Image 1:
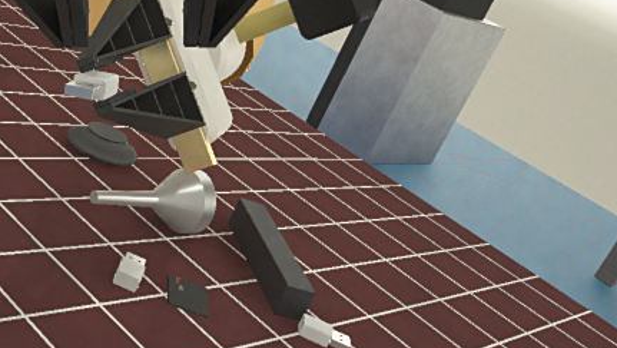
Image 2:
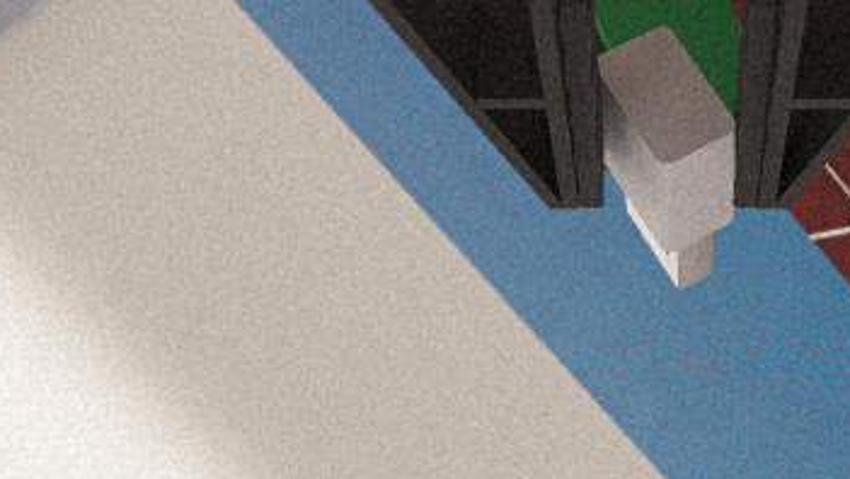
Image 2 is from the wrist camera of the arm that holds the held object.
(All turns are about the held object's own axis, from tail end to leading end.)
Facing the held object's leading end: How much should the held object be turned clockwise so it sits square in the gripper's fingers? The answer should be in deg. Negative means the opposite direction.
-30

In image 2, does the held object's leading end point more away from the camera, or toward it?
away
